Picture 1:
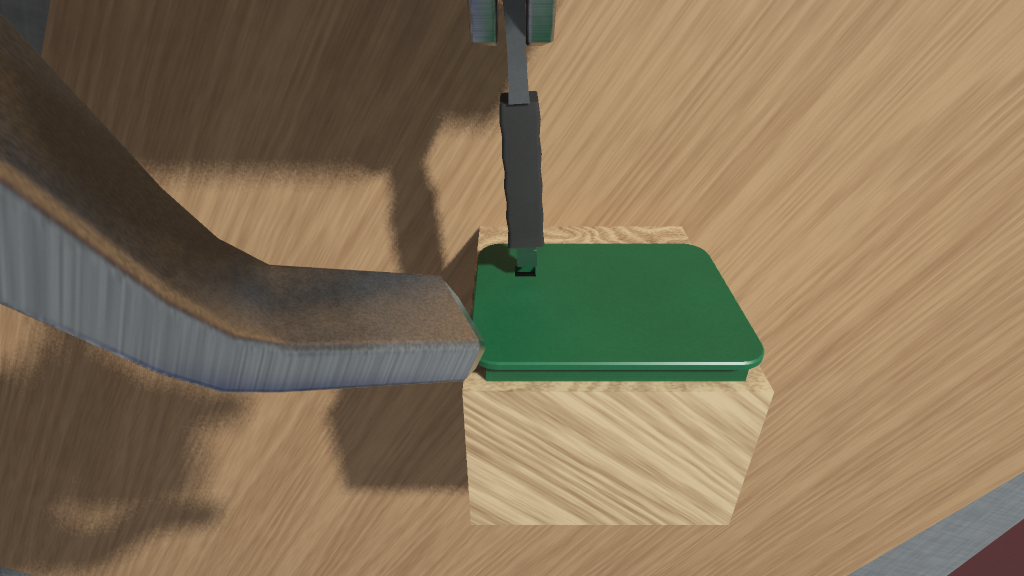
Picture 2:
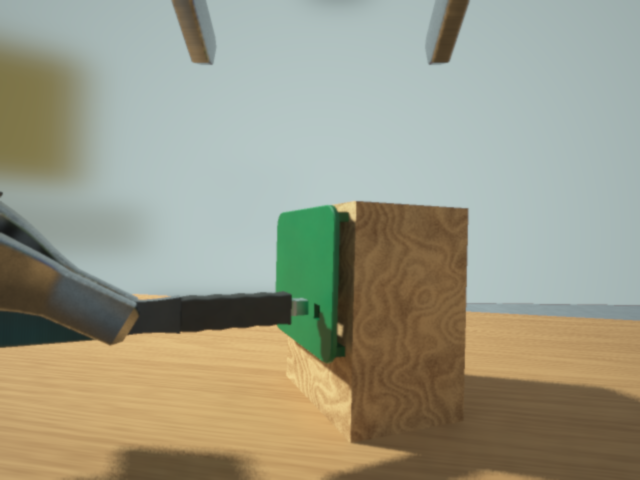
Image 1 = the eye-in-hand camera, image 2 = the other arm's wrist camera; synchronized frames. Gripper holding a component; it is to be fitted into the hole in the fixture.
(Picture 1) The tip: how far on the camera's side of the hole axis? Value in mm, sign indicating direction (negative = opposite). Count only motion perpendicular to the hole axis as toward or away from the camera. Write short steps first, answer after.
Picture 1: tip at (527, 262), hole at (525, 271)
Picture 2: tip at (305, 306), hole at (316, 311)
Let g be the gap along the axis, d the offset away from picture 1's camera, and s the offset to the right in picture 1
s ≈ 0.4 mm
In picture 1 it looks 2.2 mm out along the axis: 0.86 g + 0.52 d = 2.2
In picture 2 it looks -1.9 mm across the axis (down is positive): 0.97 d - 0.22 s = -1.9
Solving: g = 3.7 mm, d = -1.9 mm
Answer: 1.9
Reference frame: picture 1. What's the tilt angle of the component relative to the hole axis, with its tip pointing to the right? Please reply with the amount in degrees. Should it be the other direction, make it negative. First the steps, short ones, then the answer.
Tip at (527, 262)
50 mm back along its center line: (515, 27)
If it were straight, that would be at (531, 27)
The difference has a component of 15.6 px to the left
At about 5.42 px/mm, that's 15.6 / 5.42 = 2.9 mm
Its tail end leans asin(2.9 / 50) = 3° that way, so its tip points to the right
Answer: 3
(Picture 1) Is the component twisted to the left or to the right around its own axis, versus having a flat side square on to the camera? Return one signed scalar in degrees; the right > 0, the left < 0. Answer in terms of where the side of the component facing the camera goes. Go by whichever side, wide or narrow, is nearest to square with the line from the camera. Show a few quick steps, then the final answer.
Across its tip, its midline runs from (517, 262) to (536, 261)
Square to the camera, that would run from (517, 262) to (536, 261)
So it's rolled about 0°
Answer: 0
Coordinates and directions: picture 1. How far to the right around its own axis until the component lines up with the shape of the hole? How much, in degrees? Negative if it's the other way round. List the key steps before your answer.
Across its tip, its midline runs from (517, 262) to (536, 261)
Matched to the hole, that would run from (517, 262) to (536, 261)
So it's rolled about 0°
Answer: 0
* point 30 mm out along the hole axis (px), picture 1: (527, 149)
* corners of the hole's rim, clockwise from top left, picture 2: (314, 303), (319, 305), (319, 321), (313, 318)
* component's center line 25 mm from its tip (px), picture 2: (225, 311)
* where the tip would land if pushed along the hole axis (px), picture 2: (316, 305)
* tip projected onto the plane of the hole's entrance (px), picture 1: (526, 275)
